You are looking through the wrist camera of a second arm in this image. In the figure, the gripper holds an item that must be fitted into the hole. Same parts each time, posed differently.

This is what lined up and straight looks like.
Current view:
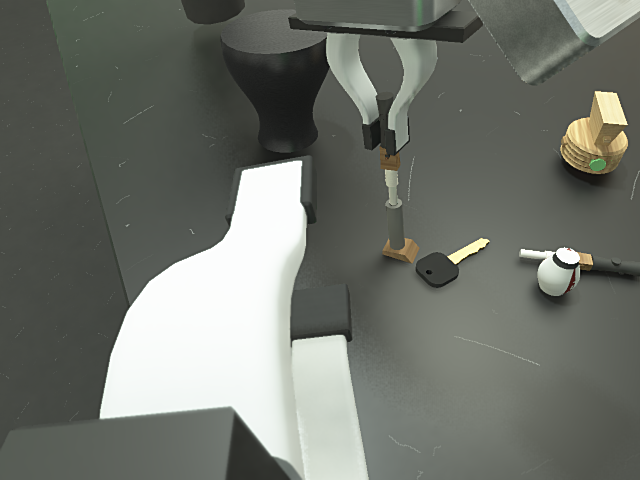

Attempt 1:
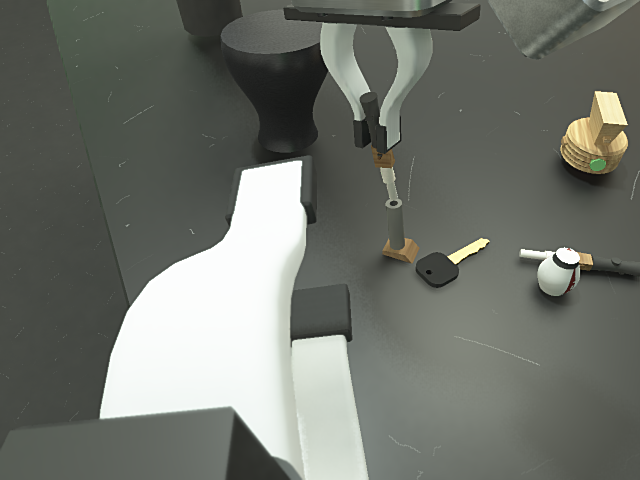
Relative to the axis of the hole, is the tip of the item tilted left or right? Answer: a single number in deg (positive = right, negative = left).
+7
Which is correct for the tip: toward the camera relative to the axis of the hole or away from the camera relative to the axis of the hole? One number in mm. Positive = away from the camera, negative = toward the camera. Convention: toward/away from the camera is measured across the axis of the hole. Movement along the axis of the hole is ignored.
-1.3
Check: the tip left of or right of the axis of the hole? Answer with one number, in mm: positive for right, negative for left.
+0.3
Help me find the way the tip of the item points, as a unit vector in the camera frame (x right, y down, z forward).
[0.30, 0.64, 0.71]

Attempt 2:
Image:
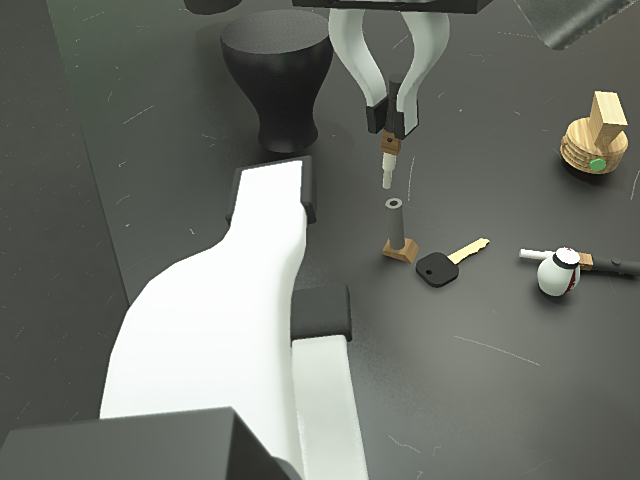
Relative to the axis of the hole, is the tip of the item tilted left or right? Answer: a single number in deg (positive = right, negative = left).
-9
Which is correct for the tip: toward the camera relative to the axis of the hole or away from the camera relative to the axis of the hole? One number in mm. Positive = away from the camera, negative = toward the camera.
+2.3
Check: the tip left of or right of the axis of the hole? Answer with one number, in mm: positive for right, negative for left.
-3.4
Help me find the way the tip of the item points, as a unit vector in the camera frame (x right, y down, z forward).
[0.03, 0.66, 0.75]

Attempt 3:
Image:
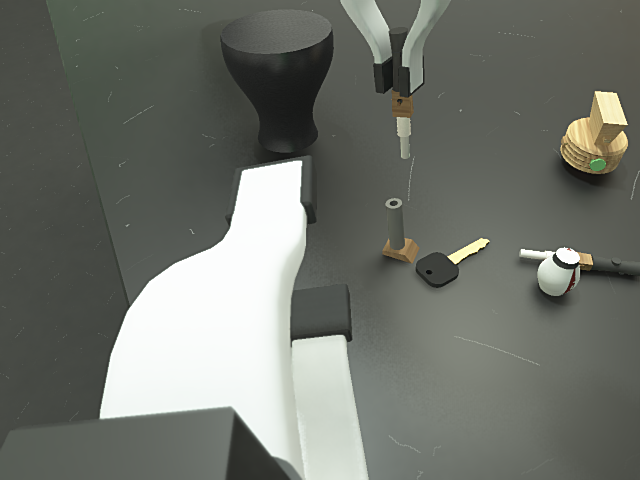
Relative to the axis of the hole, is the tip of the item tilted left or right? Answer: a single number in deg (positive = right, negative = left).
0
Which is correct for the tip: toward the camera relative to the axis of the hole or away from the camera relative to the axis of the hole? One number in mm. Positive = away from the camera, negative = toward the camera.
+4.8
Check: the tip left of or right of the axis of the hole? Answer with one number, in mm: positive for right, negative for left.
+8.8
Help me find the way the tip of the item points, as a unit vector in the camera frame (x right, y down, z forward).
[0.17, 0.73, 0.66]

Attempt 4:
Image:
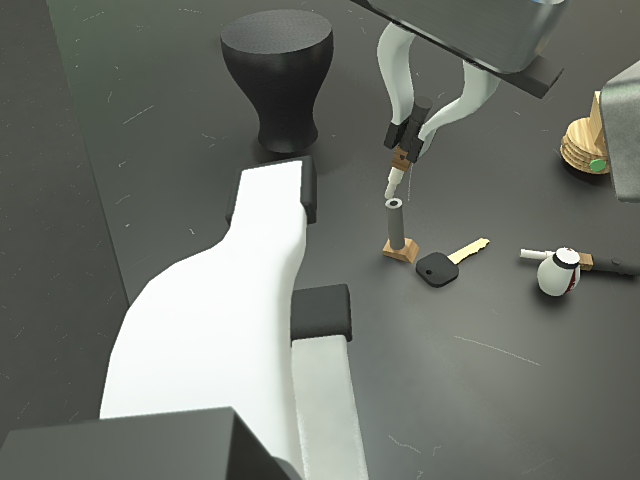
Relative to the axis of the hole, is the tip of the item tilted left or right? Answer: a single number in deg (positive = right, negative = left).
-17
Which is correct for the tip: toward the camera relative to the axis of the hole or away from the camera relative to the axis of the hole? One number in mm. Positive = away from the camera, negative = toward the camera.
-0.4
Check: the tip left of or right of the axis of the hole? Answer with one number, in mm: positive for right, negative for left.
-2.9
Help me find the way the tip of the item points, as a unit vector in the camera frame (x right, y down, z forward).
[-0.12, 0.57, 0.82]

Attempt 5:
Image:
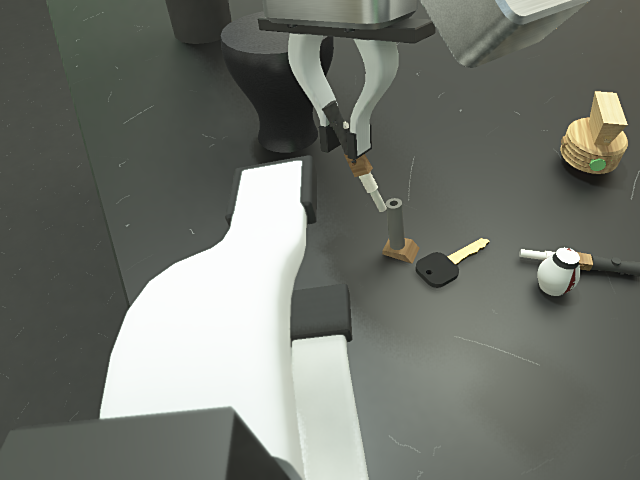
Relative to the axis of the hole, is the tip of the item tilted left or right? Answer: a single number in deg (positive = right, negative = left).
+19
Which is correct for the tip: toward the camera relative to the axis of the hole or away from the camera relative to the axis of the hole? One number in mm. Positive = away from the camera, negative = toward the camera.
-8.2
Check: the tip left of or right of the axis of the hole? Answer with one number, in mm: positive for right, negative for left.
-6.7
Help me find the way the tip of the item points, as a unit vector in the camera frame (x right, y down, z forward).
[0.48, 0.78, 0.41]

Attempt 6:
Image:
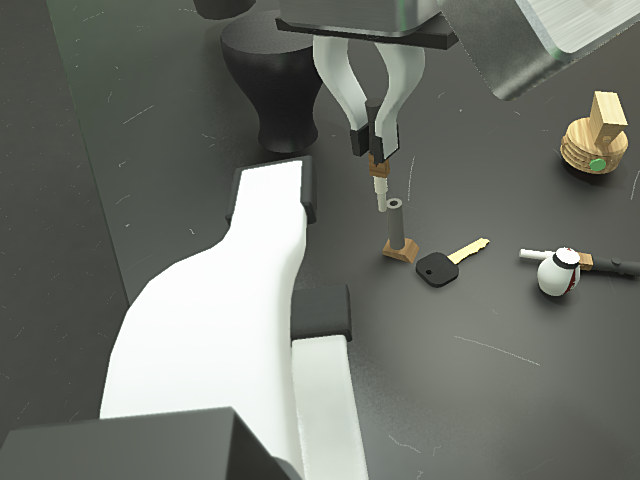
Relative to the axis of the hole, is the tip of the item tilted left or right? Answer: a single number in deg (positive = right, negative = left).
-1
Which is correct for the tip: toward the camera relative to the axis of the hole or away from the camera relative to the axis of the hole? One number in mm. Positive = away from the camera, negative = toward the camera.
-8.5
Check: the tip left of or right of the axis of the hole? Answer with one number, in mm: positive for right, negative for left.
-6.9
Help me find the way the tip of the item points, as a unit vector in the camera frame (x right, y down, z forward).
[0.16, 0.71, 0.69]
